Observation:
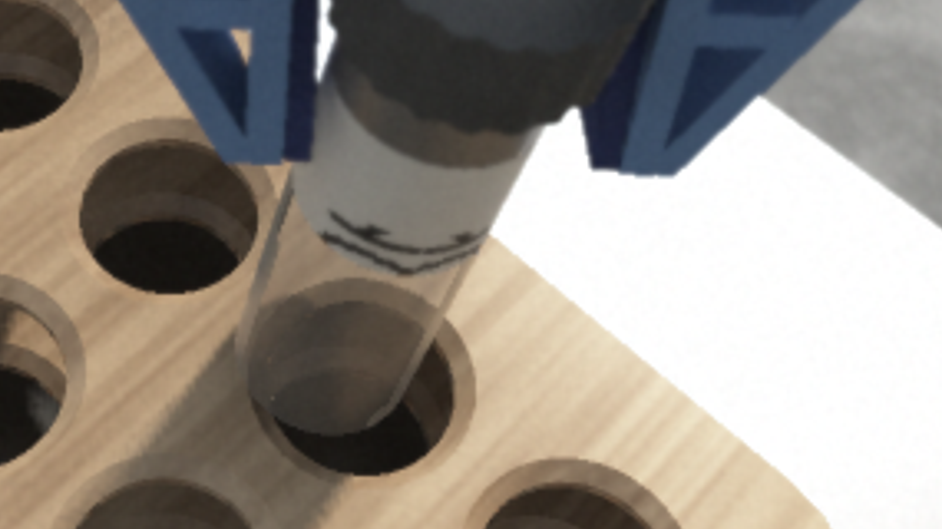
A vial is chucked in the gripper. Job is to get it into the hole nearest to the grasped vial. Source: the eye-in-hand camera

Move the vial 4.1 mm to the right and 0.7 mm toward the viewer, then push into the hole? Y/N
No. Tilt the vial's top 5° to the left and 3° toward the viewer, pivoting on its lower end. Then make that move, and guide it straight in.
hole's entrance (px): (362, 379)
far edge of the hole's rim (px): (383, 298)
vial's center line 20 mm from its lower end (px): (369, 245)
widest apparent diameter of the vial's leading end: 161 px
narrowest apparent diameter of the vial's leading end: 140 px
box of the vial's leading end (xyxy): [242, 285, 399, 430]
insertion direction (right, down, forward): [-0.07, 0.56, 0.82]
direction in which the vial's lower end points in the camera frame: [-0.17, 0.57, 0.80]
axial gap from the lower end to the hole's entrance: 0.8 mm
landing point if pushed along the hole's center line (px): (320, 360)
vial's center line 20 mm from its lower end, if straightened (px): (346, 248)
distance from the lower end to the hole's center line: 4.2 mm
